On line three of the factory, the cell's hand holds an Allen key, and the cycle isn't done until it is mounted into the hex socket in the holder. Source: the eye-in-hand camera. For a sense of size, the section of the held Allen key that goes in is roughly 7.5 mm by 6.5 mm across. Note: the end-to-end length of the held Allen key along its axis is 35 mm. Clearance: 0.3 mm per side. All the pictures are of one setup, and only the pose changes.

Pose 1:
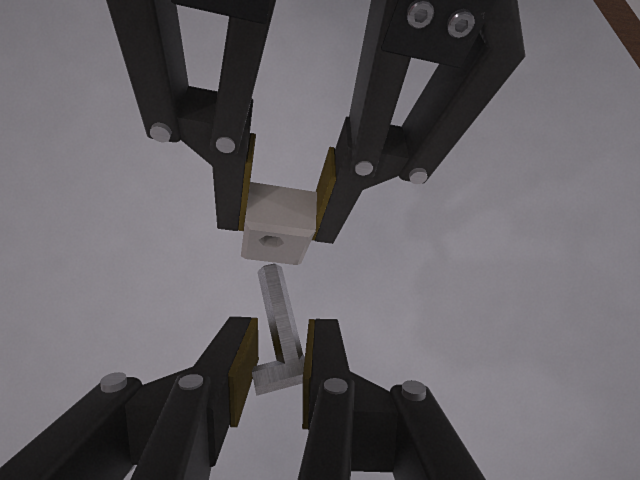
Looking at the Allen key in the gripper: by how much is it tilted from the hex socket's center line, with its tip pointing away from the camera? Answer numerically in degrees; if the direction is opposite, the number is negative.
-2

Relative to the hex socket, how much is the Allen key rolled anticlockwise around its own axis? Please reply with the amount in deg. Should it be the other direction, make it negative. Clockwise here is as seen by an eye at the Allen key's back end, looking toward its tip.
6
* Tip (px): [269, 268]
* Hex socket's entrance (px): [271, 241]
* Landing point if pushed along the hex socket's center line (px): [271, 241]
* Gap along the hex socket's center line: 9.0 mm

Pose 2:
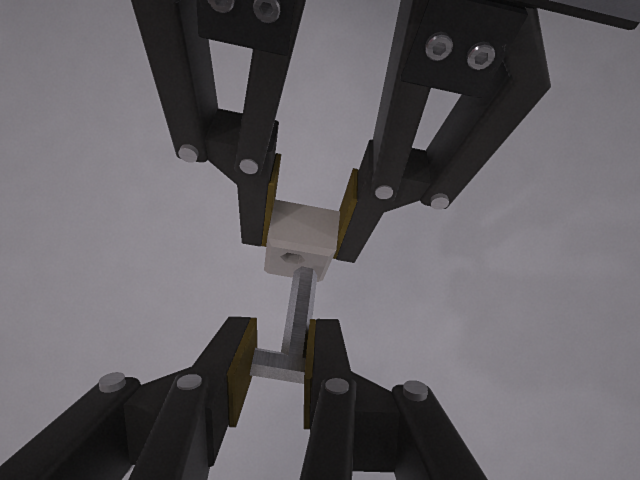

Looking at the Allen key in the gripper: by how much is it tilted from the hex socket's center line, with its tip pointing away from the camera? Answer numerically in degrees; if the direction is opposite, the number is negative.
9

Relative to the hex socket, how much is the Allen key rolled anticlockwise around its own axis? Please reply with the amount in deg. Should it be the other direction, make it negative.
-1

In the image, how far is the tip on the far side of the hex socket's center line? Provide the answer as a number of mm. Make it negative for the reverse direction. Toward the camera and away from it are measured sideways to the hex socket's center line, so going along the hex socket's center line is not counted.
0.1
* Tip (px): [305, 272]
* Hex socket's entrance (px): [292, 258]
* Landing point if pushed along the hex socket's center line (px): [307, 261]
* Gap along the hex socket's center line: 3.9 mm

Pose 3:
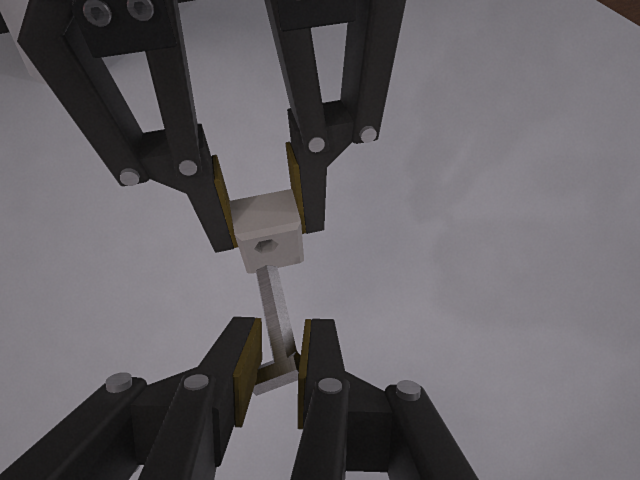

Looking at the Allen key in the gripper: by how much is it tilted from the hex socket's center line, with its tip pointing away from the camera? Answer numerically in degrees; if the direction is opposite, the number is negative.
-3

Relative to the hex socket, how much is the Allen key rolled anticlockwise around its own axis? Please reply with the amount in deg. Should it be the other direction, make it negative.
23

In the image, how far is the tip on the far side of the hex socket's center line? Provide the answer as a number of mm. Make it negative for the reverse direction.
-3.3
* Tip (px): [266, 270]
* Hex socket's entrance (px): [266, 246]
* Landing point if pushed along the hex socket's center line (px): [260, 241]
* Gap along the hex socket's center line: 10.9 mm

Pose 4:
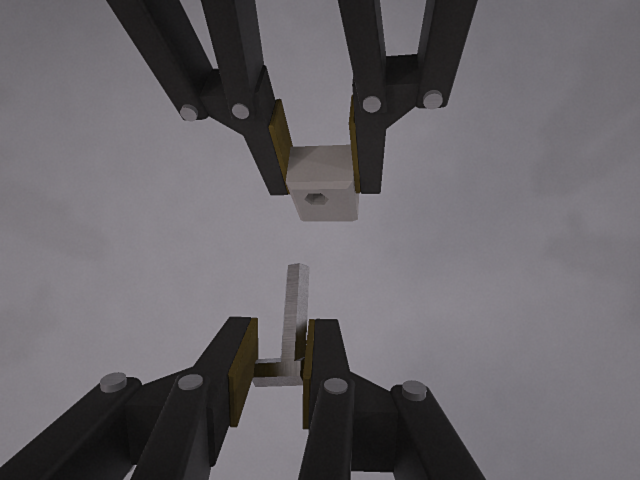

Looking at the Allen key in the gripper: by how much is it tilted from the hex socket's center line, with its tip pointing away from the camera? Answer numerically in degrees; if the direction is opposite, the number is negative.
3

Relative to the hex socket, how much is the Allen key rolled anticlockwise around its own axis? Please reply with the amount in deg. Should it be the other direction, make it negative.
12

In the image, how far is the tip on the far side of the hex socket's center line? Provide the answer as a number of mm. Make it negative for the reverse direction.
1.9
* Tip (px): [298, 267]
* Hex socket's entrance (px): [316, 199]
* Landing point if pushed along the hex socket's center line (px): [305, 201]
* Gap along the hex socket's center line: 23.9 mm

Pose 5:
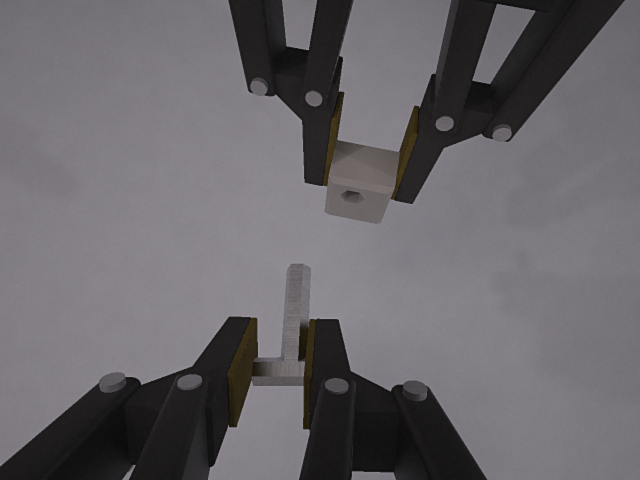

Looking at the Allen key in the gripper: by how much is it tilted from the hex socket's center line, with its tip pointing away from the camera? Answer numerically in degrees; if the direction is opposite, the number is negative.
4

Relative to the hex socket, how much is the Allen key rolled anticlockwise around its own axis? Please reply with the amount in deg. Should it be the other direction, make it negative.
12

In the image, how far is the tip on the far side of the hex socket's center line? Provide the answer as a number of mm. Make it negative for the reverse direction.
1.1
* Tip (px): [299, 267]
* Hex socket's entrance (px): [352, 197]
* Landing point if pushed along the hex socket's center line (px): [317, 191]
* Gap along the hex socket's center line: 28.0 mm

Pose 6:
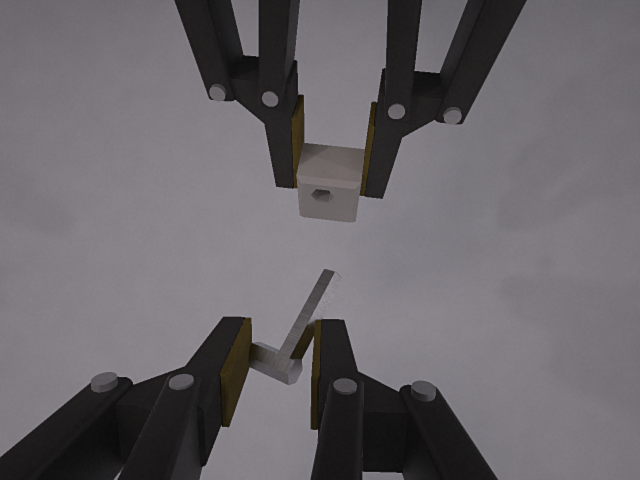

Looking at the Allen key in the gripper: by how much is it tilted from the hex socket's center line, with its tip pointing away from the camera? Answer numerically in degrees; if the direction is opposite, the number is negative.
1

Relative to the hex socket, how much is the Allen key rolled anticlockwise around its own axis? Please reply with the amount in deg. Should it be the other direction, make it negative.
18
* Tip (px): [332, 275]
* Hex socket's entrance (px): [322, 196]
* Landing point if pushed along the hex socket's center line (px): [343, 198]
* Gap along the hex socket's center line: 28.6 mm

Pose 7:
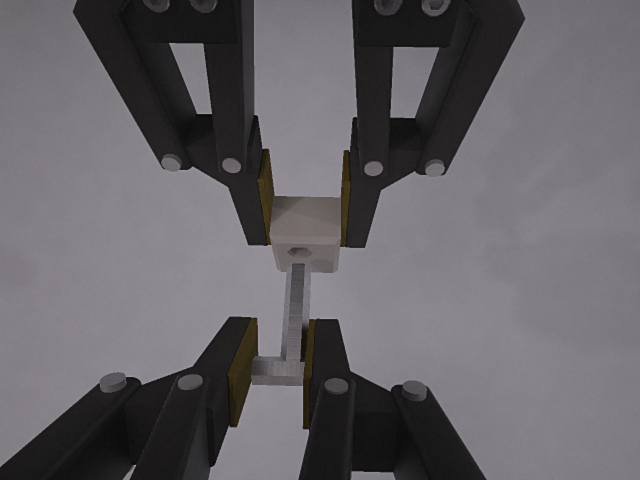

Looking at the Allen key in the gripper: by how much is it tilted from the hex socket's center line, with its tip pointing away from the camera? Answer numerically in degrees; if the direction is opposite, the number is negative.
0

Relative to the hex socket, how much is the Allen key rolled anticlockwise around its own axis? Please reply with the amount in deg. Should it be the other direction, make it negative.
0

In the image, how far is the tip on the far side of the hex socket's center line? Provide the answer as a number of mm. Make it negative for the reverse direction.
0.0
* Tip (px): [299, 267]
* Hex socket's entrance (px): [299, 252]
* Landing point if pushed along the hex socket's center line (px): [299, 252]
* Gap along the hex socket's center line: 5.1 mm

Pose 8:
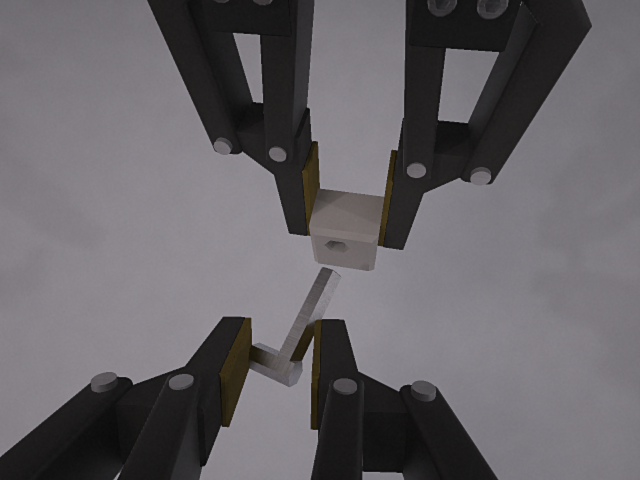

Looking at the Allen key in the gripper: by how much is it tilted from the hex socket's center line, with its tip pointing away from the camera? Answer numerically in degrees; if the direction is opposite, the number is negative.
-2

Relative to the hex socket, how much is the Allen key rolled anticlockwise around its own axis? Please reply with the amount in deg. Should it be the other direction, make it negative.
14

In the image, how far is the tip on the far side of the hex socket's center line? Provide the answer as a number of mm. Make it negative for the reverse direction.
-1.4
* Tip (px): [330, 272]
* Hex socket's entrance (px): [337, 246]
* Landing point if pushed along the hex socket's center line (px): [336, 244]
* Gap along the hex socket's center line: 9.8 mm
